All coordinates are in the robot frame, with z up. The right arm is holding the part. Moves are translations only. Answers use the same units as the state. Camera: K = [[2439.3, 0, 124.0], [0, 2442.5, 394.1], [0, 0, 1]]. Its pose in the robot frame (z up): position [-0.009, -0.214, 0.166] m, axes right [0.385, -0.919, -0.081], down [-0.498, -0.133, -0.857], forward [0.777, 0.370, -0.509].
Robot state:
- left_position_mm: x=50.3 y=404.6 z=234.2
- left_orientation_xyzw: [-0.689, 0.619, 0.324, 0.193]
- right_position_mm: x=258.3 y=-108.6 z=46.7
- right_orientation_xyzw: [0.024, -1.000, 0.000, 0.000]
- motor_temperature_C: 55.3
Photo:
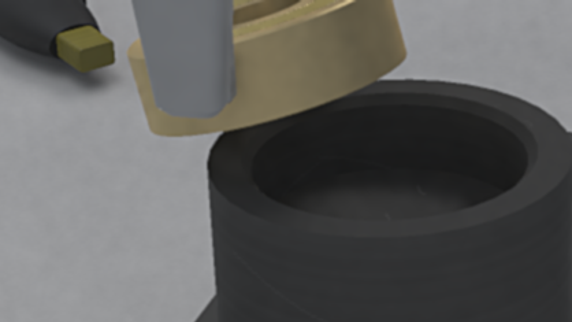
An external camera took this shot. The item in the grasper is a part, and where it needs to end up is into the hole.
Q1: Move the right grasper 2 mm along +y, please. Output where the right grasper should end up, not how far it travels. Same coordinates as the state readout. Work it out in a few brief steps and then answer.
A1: Now at x=258.3 y=-108.6 z=46.7
Move by x=0.0 y=2.0 z=0.0
x: 258.3 + 0.0 = 258.3
y: -108.6 + 2.0 = -106.6
z: 46.7 + 0.0 = 46.7
Answer: x=258.3 y=-106.6 z=46.7
